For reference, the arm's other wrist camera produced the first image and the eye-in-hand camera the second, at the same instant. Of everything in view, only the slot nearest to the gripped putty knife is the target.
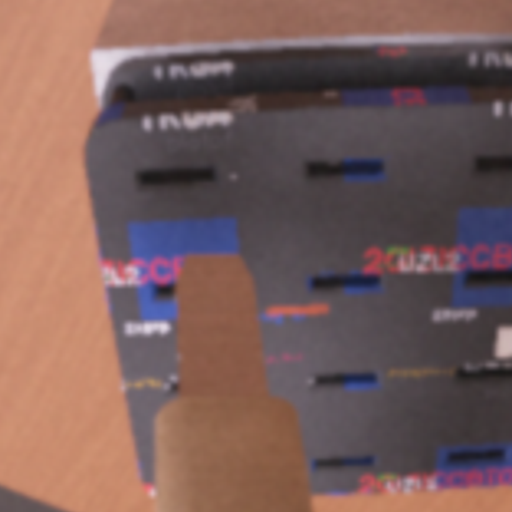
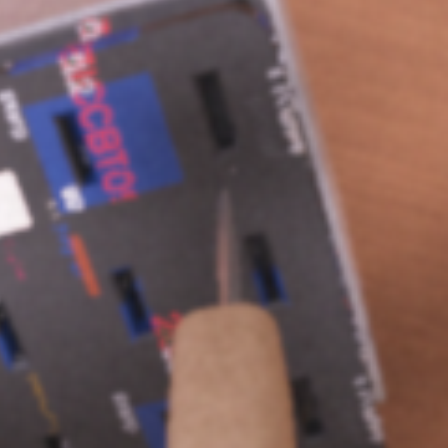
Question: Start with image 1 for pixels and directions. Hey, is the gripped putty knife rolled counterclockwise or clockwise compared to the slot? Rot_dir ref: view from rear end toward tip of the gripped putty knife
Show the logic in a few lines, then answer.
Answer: Across its tip, its midline runs from (186, 255) to (238, 254)
Matched to the slot, that would run from (186, 257) to (238, 252)
So it's rolled about 6° clockwise
Answer: Clockwise
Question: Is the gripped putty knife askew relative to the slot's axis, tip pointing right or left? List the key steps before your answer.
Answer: Tip at (212, 254)
50 mm back along its center line: (230, 469)
If it were straight, that would be at (198, 470)
The difference has a component of 30.9 px right
At about 7.72 px/mm, that's 30.9 / 7.72 = 4.0 mm
Its rear end leans asin(4.0 / 50) = 5° that way, so its tip points left
Answer: Left
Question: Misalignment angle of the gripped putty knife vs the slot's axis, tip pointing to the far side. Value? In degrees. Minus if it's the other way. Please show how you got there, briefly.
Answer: Tip at (212, 254)
50 mm back along its center line: (230, 469)
If it were straight, that would be at (198, 470)
The difference has a component of 2.7 px to the near side
At about 5.39 px/mm, that's 2.7 / 5.39 = 0.5 mm
Its rear end leans asin(0.5 / 50) = 1° that way, so its tip points to the far side
Answer: 1
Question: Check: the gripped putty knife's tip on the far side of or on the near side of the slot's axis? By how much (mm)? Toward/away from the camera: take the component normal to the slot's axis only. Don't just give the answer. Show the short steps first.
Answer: Image 1: tip at (212, 254), slot at (177, 178)
Image 2: tip at (229, 212), slot at (216, 113)
Let g be the gap along the axis, d the offset away from image 1's camera, and s the offset to the right in image 1
s ≈ 7.8 mm
In image 1 it looks 11.9 mm out along the axis: 0.49 g + 0.87 d - 0.04 s = 11.9
In image 2 it looks 2.9 mm across the axis (right is positive): -0.99 d + 0.16 s = 2.9
Solving: g = 27.9 mm, d = -1.7 mm
Answer: Near side, 1.7 mm
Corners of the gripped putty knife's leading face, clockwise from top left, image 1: (186, 253), (238, 253), (238, 256), (186, 256)
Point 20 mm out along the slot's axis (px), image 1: (169, 233)
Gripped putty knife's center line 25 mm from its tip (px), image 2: (231, 294)
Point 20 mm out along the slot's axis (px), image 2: (214, 151)
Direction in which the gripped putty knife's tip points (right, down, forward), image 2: [-0.01, -0.42, 0.91]
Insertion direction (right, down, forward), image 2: [0.00, -0.35, 0.94]
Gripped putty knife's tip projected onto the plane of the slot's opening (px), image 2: (230, 153)
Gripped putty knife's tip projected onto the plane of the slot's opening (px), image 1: (217, 175)
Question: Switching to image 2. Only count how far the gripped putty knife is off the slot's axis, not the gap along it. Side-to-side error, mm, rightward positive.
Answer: 2.7 mm
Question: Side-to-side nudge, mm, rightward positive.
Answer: -2.7 mm
